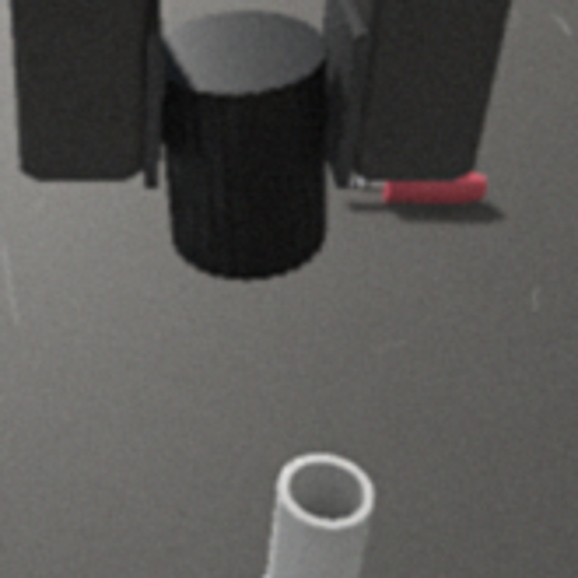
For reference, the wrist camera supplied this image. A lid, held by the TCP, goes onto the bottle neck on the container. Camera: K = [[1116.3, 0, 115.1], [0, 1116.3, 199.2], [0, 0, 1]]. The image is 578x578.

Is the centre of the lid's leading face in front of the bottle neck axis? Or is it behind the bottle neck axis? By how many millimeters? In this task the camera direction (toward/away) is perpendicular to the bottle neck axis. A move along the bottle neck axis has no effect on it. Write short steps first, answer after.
Lower end at x=248, y=231, bottle neck at x=326, y=490
Gap along the axis ≈ 35.3 mm
Pushed straight on, it lands at x=230, y=447
Its miss has a component of 26.5 px away from the viewer
Scale that way ≈ 5.92 px/mm
Offset = 26.5 / 5.92 = 4.5 mm
Answer: behind, 4.5 mm

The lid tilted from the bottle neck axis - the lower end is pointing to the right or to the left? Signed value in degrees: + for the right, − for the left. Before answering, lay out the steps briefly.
Lower end at x=248, y=231
20 mm back along its center line: x=240, y=77
If it were straight, that would be at x=261, y=75
The difference has a component of 20.2 px to the left
At about 9.78 px/mm, that's 20.2 / 9.78 = 2.1 mm
Its top leans asin(2.1 / 20) = 6° that way, so its lower end points to the right
Answer: 6

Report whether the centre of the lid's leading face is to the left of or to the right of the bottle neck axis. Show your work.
Lower end at x=248, y=231, bottle neck at x=326, y=490
Gap along the axis ≈ 35.3 mm
Pushed straight on, it lands at x=230, y=447
Its miss has a component of 100.8 px to the left
Scale that way ≈ 7.9 px/mm
Offset = 100.8 / 7.9 = 12.8 mm
Answer: left

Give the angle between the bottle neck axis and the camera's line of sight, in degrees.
41°

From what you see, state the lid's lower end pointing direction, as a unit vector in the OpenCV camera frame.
[0.11, 0.81, 0.58]
